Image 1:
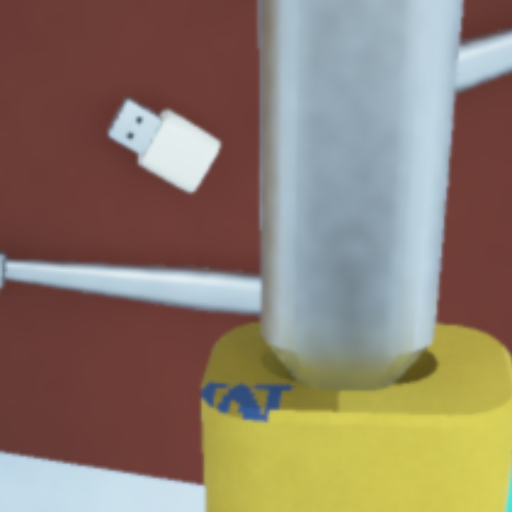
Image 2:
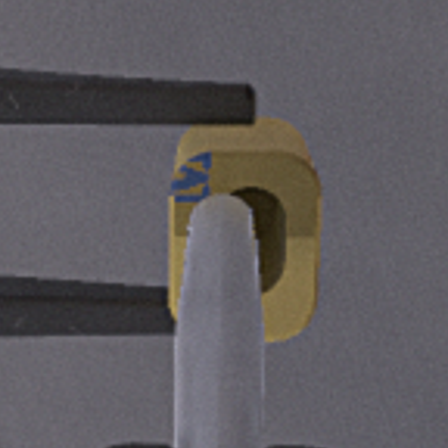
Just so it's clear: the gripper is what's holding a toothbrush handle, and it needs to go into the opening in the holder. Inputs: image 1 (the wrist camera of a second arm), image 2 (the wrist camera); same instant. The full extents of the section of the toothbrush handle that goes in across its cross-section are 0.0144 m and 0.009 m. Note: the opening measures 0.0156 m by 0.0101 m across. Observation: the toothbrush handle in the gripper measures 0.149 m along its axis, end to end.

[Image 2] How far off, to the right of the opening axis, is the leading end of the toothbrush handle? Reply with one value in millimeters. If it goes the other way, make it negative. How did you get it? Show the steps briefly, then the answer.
Leading end at (221, 240), opening at (249, 242)
Gap along the axis ≈ 0.2 mm
Pushed straight in, it lands at (221, 240)
Its miss has a component of 28.5 px to the left
Scale that way ≈ 7.19 px/mm
Offset = 28.5 / 7.19 = 4.0 mm
Answer: -4.0

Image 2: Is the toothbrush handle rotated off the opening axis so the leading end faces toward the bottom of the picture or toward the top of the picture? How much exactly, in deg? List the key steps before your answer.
Leading end at (221, 240)
50 mm back along its center line: (219, 337)
If it were straight, that would be at (222, 338)
The difference has a component of 0.3 px toward the top of the picture
At about 9.03 px/mm, that's 0.3 / 9.03 = 0.0 mm
Its back end leans asin(0.0 / 50) = 0° that way
Answer: 0°

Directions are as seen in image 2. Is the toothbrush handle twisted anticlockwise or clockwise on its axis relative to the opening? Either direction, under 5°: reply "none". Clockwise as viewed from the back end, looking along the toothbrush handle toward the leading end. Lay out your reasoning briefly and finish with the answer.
Across its leading end, its midline runs from (201, 240) to (240, 240)
Matched to the opening, that would run from (201, 240) to (240, 240)
So it's rolled about 0°
Answer: none
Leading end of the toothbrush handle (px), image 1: (345, 376)
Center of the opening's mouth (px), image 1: (349, 360)
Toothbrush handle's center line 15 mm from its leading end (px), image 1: (352, 198)
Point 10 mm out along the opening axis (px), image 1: (353, 247)
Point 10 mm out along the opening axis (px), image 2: (251, 258)
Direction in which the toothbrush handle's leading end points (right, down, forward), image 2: [0.07, -0.34, 0.94]
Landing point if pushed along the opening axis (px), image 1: (345, 378)

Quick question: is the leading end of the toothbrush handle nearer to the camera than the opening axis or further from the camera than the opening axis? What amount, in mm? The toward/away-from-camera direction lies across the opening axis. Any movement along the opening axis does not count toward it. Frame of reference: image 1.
Nearer, 4.0 mm

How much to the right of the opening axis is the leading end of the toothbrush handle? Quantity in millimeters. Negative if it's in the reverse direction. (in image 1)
-0.3
